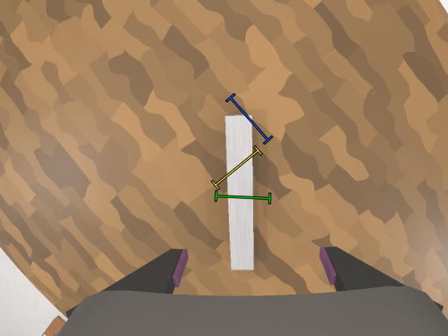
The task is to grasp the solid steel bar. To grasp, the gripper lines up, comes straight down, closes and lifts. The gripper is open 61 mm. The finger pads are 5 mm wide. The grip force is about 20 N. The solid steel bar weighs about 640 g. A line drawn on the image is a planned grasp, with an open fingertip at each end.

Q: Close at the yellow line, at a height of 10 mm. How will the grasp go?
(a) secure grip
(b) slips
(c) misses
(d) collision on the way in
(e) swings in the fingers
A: e
